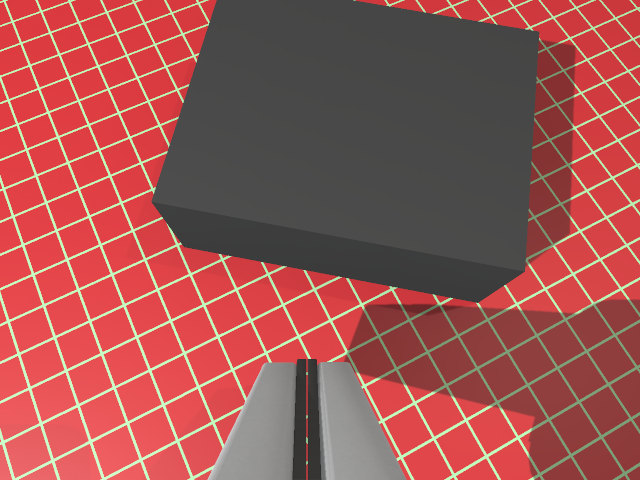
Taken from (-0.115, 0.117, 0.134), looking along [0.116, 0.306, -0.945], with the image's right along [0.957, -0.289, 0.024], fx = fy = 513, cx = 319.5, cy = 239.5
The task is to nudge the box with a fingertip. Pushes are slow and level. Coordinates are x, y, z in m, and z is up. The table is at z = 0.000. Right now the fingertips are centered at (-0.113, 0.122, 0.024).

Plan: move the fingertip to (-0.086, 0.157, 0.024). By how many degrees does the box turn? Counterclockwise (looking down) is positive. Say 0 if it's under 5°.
12

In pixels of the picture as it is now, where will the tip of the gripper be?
(375, 206)

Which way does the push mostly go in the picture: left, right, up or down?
up

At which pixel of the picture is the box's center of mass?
(353, 144)

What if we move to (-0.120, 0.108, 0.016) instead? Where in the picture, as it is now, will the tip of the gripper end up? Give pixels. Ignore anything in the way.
(293, 466)

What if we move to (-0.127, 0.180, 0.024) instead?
(182, 164)

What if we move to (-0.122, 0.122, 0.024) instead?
(266, 400)

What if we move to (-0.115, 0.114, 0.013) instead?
(310, 429)

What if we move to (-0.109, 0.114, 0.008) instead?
(335, 419)
